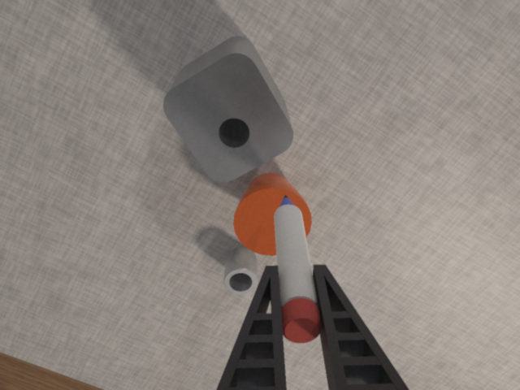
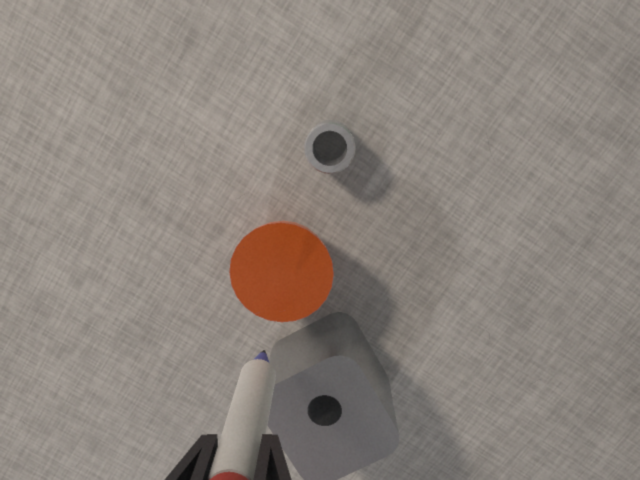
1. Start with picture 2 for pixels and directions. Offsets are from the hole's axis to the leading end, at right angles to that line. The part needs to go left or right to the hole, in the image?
Right
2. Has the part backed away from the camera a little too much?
No
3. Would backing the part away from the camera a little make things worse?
No
